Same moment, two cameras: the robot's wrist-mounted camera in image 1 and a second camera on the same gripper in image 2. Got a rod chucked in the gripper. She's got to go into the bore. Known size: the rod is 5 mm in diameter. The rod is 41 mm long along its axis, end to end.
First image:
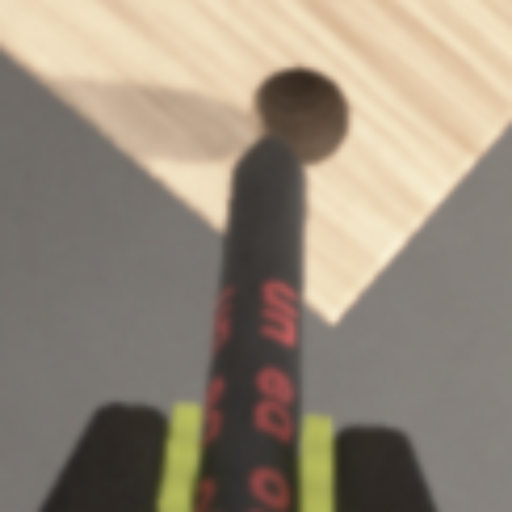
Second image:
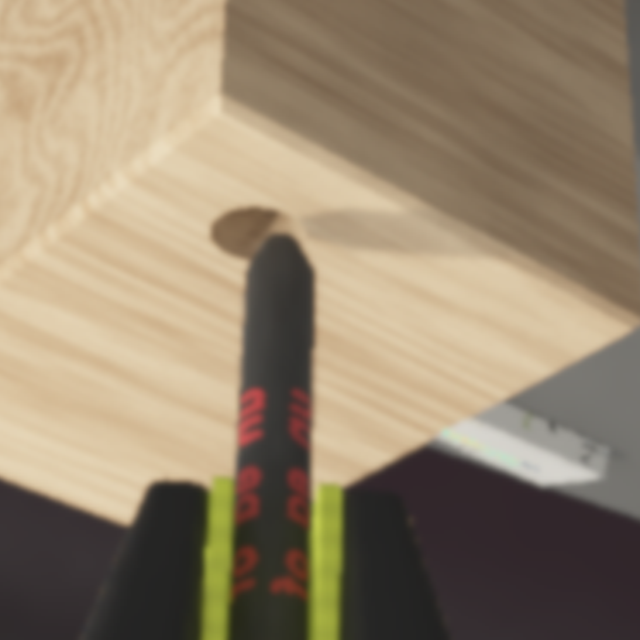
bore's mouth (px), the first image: (299, 116)
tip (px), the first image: (271, 152)
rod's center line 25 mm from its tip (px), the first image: (249, 460)
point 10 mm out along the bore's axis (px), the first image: (296, 186)
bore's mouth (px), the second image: (257, 234)
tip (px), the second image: (281, 245)
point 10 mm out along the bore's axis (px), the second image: (251, 353)
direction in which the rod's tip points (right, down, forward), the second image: [0.03, -0.77, 0.64]
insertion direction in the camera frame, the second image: [0.03, -0.87, 0.50]
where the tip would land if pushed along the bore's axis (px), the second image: (282, 222)
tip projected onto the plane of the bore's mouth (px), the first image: (272, 139)
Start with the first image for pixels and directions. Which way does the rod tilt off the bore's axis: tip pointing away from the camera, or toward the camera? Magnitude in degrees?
toward, 10°
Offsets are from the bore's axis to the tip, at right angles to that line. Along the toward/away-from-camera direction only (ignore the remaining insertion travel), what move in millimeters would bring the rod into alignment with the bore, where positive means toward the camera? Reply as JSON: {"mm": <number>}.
{"mm": 2}
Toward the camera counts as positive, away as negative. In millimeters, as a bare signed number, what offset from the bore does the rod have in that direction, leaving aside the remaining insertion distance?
-2
